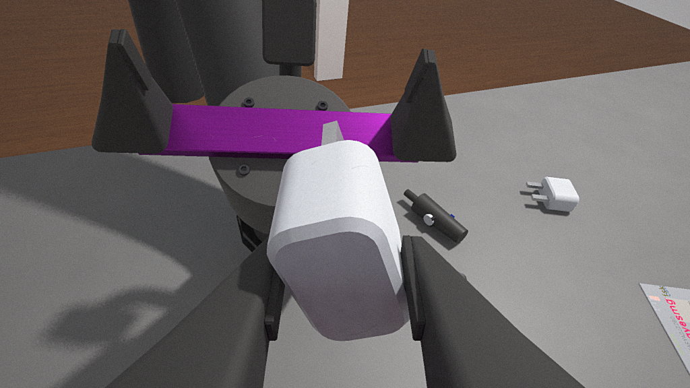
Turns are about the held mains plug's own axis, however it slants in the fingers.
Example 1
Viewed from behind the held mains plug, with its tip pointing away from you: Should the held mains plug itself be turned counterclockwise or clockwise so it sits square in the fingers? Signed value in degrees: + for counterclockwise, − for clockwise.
-17
